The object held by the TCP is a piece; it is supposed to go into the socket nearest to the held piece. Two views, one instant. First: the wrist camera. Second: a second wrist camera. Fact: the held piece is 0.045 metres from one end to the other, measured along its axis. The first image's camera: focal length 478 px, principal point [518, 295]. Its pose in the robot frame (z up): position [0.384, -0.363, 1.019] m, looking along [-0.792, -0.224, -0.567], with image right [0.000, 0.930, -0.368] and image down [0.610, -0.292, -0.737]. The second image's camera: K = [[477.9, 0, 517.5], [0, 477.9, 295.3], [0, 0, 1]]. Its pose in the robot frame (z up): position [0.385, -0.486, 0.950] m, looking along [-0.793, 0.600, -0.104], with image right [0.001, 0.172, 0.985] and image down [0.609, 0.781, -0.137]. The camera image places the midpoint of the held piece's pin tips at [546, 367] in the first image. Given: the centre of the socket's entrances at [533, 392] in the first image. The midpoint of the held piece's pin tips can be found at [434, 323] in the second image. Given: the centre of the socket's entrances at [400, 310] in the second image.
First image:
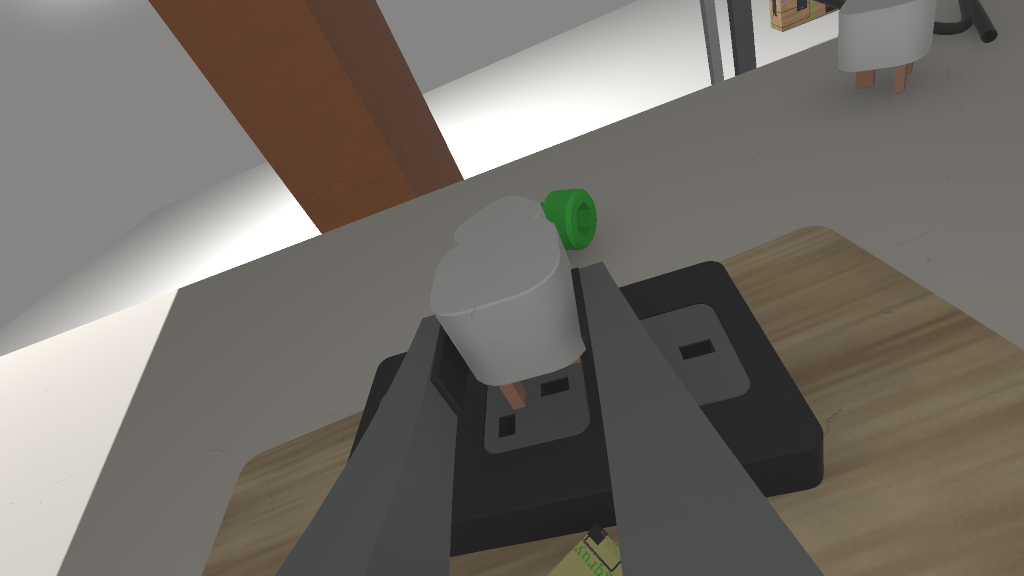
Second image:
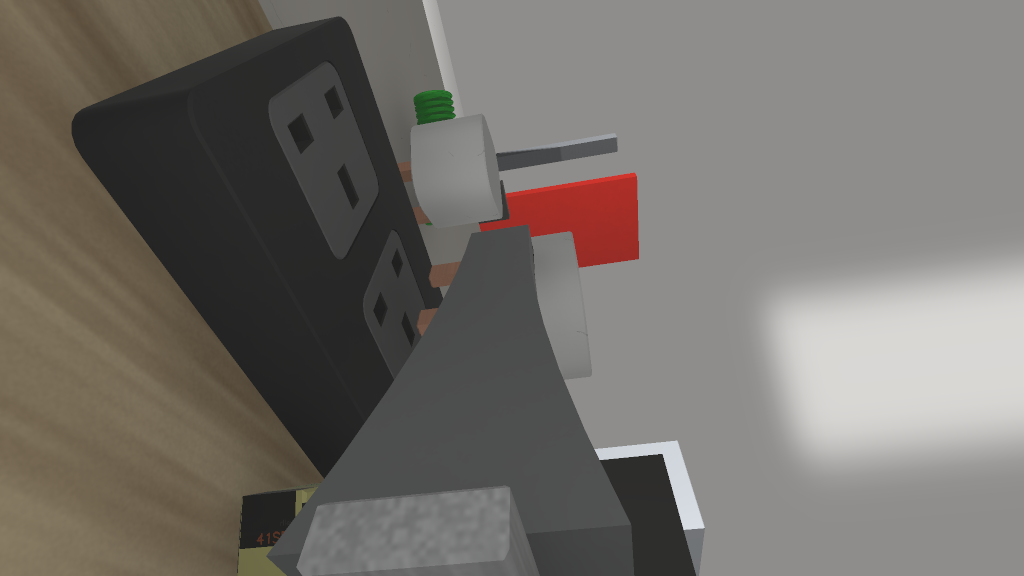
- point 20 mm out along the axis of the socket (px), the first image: [511, 352]
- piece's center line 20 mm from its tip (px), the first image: [524, 325]
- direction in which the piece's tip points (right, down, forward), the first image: [0.37, 0.74, 0.57]
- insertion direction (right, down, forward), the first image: [0.37, 0.74, 0.57]
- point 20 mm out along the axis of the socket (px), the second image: [467, 301]
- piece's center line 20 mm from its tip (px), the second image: [499, 314]
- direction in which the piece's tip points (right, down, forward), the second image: [-0.99, 0.14, 0.10]
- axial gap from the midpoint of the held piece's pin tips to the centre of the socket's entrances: 8.0 mm
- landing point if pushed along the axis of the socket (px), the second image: [409, 326]
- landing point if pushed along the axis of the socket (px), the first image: [554, 383]
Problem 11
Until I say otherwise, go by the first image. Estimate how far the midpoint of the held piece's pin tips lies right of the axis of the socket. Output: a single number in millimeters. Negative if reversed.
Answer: 7.7
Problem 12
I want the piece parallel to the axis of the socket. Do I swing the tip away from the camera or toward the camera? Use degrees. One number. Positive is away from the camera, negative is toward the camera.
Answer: 0.0
